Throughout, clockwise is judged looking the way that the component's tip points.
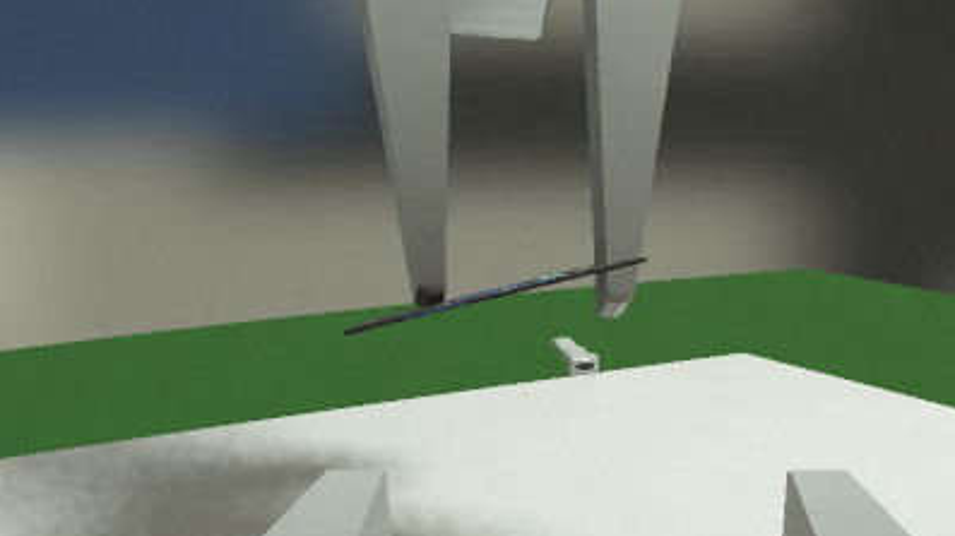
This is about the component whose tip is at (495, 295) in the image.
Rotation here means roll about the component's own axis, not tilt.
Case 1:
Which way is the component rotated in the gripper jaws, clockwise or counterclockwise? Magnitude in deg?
clockwise, 16 deg
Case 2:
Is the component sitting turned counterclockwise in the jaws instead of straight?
no
